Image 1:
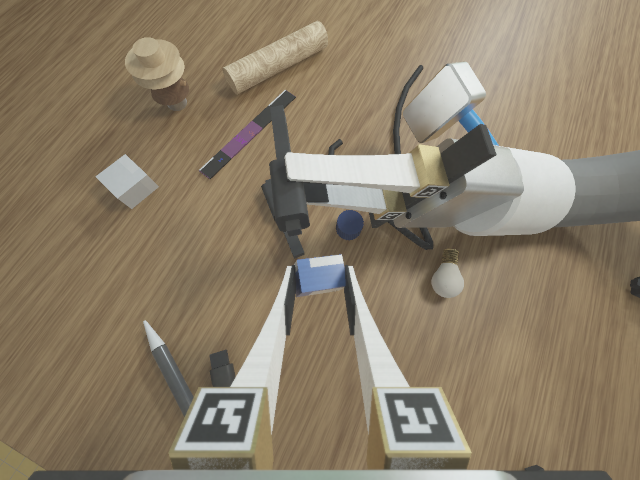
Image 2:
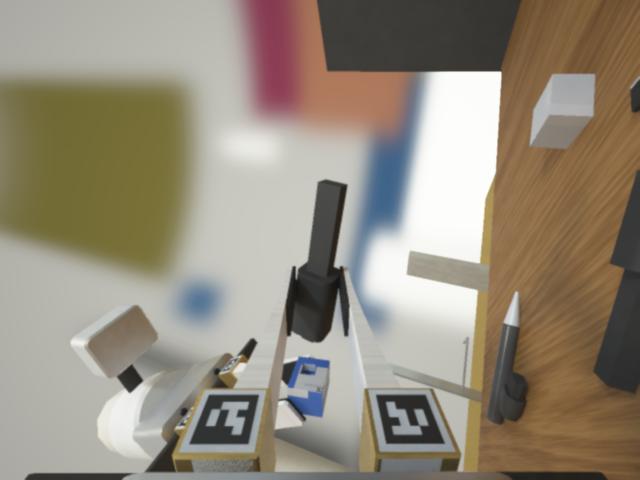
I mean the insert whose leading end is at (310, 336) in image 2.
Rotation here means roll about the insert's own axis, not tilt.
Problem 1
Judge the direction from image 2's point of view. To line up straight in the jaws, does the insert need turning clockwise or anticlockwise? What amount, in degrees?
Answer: 27° anticlockwise
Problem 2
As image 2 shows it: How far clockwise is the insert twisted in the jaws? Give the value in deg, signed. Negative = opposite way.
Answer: +27
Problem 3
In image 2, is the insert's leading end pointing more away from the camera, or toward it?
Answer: Away
